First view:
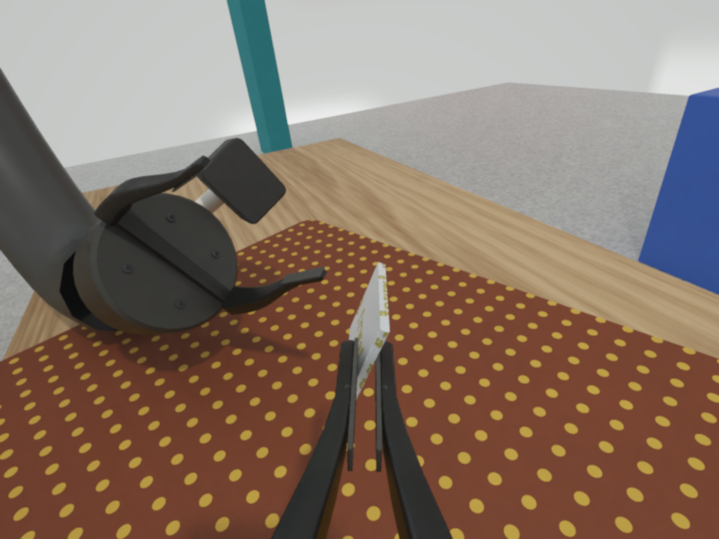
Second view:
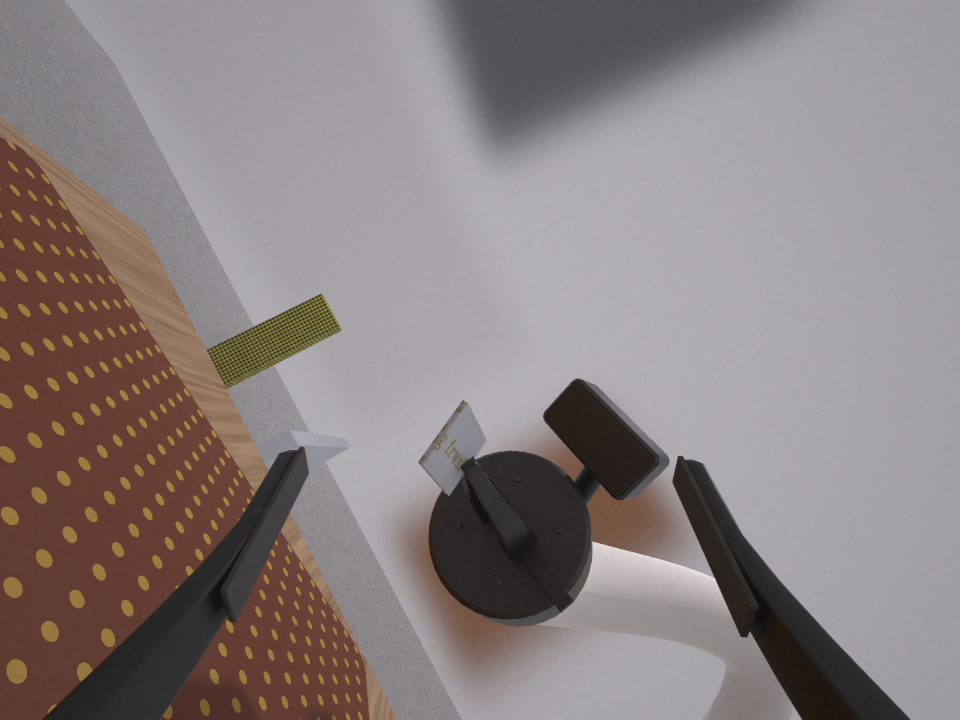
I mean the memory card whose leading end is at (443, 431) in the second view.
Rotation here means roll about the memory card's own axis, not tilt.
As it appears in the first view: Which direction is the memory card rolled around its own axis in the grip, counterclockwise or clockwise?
Clockwise

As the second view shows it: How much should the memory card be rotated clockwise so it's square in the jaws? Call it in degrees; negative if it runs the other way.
19

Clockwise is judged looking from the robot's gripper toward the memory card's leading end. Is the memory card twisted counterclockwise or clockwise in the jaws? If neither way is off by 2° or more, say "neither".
Clockwise

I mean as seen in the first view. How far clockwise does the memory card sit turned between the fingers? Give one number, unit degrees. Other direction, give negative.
19

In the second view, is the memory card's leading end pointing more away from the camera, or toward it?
Toward
